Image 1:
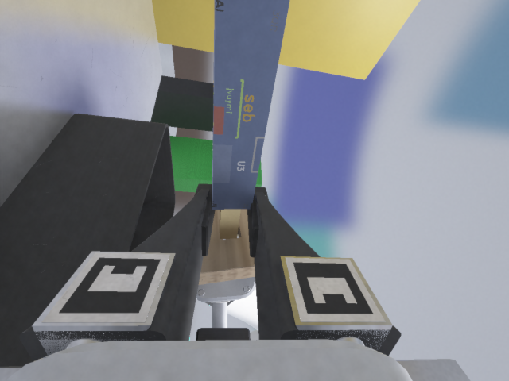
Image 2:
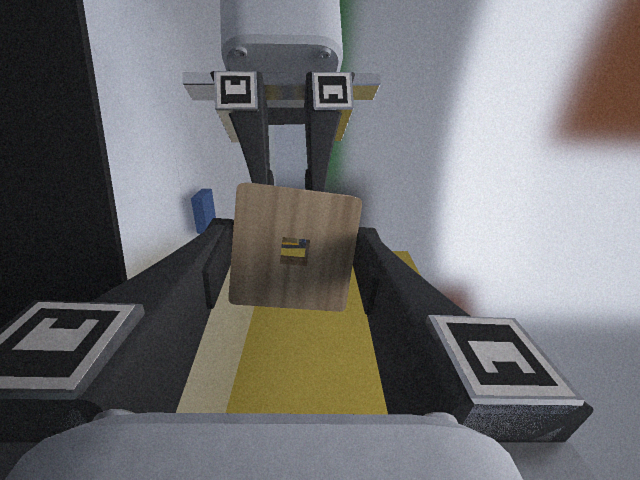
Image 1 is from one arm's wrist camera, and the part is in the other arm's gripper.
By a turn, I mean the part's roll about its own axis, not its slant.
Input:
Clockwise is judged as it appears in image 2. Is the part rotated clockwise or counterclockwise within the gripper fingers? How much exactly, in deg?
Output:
3° clockwise
